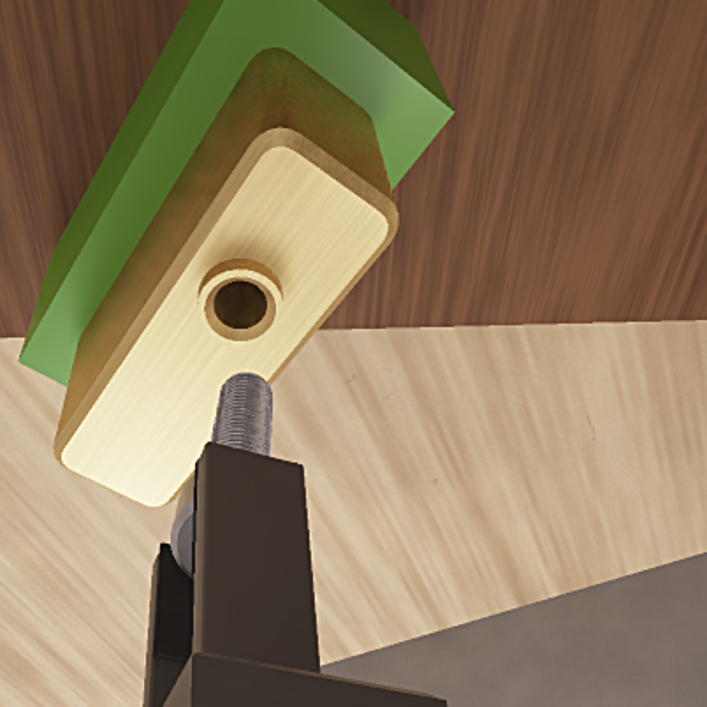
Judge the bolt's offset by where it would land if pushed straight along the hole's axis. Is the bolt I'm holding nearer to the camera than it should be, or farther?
It's nearer than it should be.
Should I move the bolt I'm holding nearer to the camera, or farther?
I should move it farther.
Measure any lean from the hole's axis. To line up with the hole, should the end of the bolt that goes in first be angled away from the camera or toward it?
toward
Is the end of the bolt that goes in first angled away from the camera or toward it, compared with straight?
away
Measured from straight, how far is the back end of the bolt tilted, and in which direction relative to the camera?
14°, toward the camera
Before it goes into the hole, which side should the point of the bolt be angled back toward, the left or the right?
It should be angled back toward the left.
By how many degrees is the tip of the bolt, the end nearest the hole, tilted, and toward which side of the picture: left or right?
3° to the right
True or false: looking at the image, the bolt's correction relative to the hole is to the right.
False
